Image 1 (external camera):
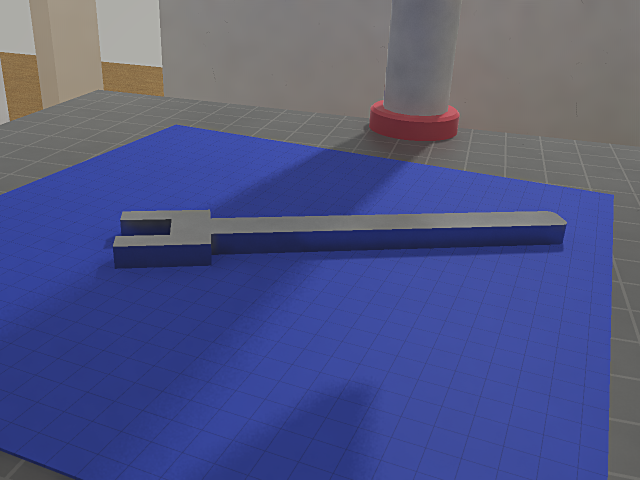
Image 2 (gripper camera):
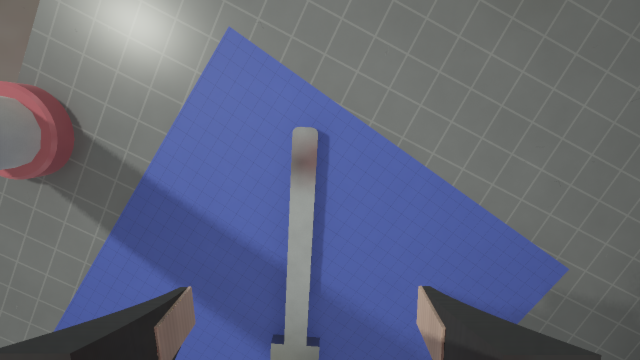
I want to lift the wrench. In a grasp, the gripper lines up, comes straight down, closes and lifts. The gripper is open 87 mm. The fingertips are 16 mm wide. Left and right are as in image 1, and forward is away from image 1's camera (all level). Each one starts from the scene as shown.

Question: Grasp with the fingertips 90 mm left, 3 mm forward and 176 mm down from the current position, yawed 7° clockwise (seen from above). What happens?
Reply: It's held firmly, and lifts cleanly.

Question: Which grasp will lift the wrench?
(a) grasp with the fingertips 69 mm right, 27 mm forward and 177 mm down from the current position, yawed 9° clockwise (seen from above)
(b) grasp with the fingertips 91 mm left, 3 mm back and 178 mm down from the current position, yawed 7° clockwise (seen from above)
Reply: (b)

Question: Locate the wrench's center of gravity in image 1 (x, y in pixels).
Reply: (330, 233)
